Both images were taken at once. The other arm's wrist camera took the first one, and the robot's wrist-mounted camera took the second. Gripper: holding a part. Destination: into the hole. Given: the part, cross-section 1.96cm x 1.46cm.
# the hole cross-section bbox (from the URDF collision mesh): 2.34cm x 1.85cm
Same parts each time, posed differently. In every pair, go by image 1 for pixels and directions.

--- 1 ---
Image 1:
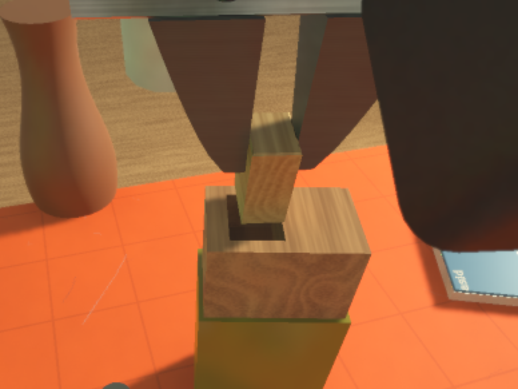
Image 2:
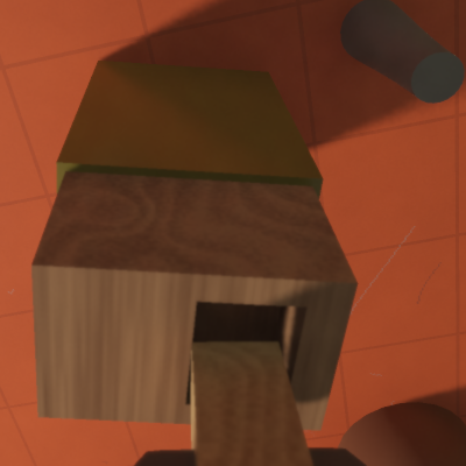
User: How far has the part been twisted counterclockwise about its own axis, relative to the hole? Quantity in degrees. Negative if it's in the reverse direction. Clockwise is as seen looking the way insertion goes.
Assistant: 4
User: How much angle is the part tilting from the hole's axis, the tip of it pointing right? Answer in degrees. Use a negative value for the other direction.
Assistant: -2
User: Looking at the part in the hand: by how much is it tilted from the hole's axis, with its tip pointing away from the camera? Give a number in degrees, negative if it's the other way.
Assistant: 6
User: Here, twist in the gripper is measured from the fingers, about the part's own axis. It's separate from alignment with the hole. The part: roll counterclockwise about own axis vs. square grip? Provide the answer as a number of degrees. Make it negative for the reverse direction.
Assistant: 0
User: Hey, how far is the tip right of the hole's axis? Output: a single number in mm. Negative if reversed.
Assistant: 1
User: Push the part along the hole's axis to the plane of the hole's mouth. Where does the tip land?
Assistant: [257, 207]

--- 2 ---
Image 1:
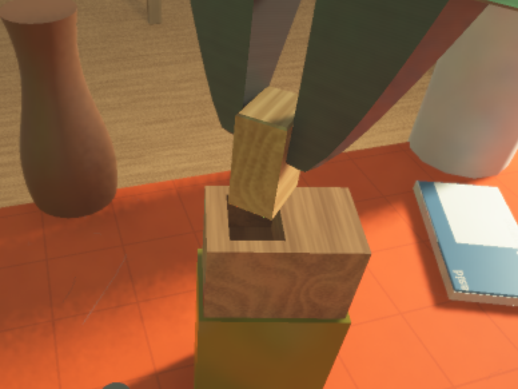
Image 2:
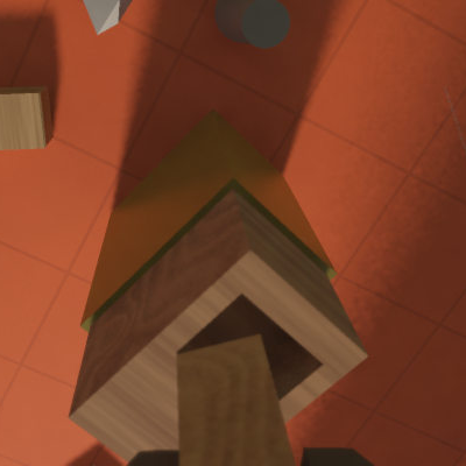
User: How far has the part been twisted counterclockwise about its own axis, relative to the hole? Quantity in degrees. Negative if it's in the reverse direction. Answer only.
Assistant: -31
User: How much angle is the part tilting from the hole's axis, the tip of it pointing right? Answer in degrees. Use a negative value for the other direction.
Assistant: 0
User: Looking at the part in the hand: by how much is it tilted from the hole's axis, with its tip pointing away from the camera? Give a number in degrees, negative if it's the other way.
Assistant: -1
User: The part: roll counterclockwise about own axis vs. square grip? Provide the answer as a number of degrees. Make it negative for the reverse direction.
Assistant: 15
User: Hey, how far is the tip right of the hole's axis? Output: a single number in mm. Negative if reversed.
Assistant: 2
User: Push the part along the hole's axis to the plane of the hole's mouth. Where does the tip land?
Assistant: [257, 229]

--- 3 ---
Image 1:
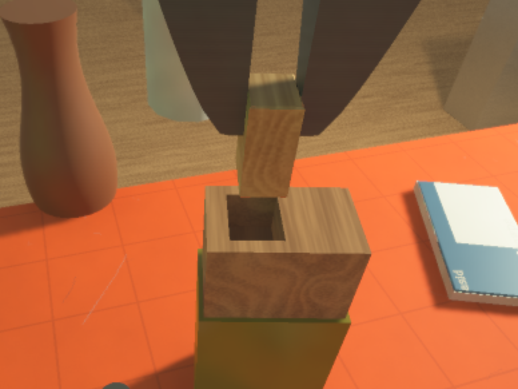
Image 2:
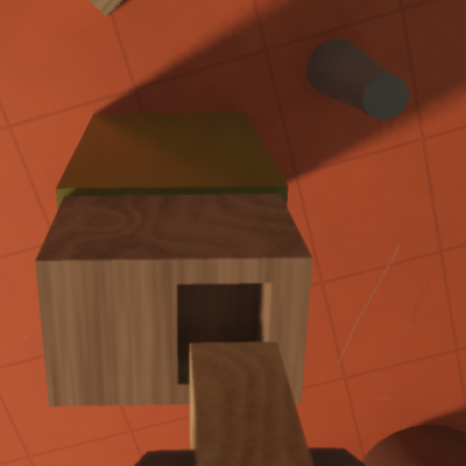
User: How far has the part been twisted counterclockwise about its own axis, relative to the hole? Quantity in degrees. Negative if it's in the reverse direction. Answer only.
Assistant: 0
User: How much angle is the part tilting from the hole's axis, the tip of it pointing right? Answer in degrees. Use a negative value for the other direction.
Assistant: 0
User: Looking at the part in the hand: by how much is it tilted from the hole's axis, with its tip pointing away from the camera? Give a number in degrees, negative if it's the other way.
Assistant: 0
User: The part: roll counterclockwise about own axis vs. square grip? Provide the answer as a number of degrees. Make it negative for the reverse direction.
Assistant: 0
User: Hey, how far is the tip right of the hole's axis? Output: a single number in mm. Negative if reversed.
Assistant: 0
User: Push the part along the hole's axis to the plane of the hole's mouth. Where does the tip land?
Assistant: [254, 216]

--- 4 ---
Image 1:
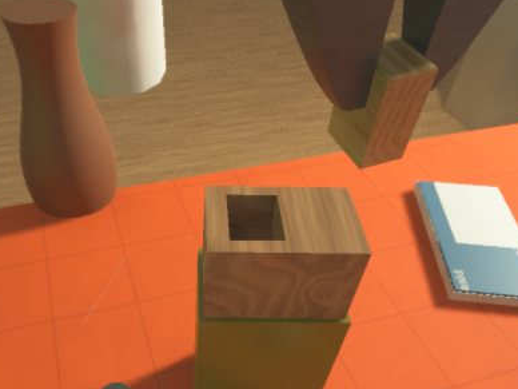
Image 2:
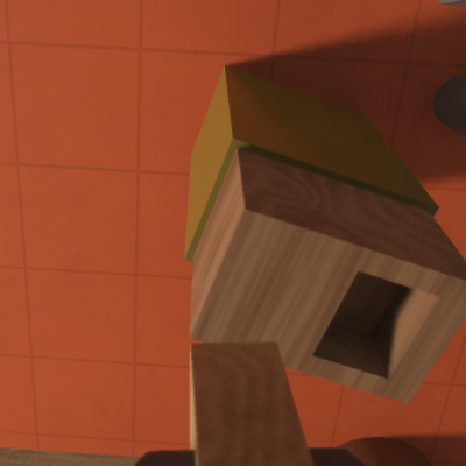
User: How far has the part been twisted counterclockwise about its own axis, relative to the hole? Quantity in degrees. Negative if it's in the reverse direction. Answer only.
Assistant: 19
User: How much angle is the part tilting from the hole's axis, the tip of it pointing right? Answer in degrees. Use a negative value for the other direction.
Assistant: 0
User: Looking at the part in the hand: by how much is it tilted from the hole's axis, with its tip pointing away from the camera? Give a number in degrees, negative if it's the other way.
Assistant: 6
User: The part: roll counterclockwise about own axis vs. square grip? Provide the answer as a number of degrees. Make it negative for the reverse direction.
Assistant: 0
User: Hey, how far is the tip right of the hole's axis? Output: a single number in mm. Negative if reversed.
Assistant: 29
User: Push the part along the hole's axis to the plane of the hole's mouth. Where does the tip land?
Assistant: [343, 208]

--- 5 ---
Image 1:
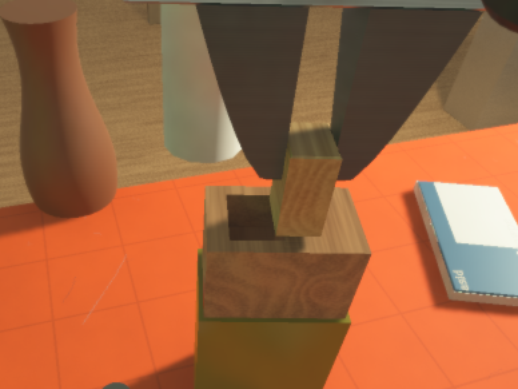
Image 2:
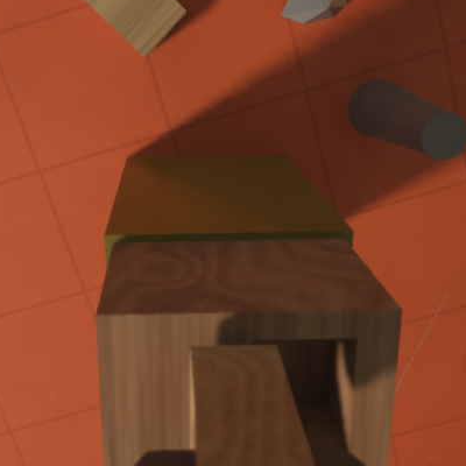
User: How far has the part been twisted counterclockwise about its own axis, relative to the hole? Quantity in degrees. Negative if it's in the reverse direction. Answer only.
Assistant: 0
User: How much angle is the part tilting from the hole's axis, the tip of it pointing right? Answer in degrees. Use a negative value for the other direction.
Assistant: 0
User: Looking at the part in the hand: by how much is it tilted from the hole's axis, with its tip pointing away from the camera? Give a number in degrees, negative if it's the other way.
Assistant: -2
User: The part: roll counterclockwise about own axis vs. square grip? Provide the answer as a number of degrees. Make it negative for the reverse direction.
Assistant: 0
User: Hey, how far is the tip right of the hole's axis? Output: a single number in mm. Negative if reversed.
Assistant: 13
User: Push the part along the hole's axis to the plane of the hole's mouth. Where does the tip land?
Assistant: [292, 222]

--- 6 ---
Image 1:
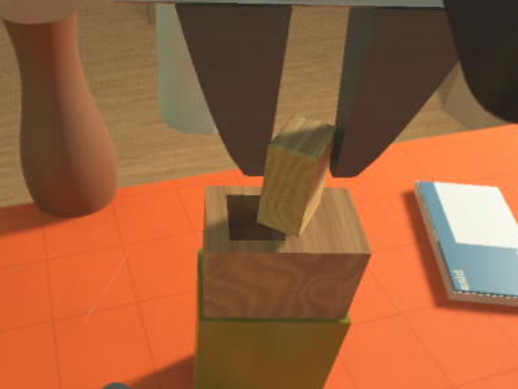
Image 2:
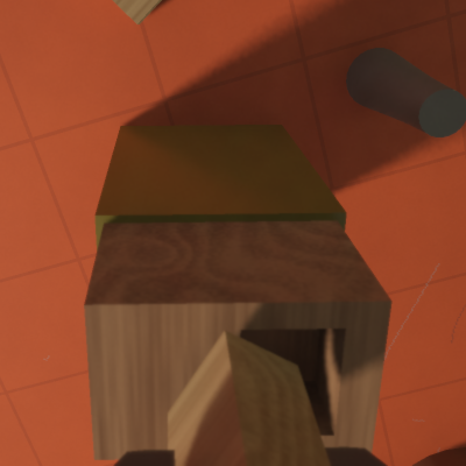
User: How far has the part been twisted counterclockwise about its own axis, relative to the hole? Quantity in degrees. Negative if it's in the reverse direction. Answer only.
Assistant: -30
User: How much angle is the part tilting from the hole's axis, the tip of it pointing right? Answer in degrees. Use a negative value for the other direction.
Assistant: 0
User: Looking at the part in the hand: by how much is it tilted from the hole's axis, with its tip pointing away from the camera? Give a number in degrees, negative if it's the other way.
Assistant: 0
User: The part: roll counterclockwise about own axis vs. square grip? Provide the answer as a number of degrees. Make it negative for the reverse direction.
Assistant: -30
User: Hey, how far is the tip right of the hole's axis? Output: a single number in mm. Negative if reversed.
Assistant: 11
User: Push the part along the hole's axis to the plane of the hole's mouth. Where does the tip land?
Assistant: [286, 221]
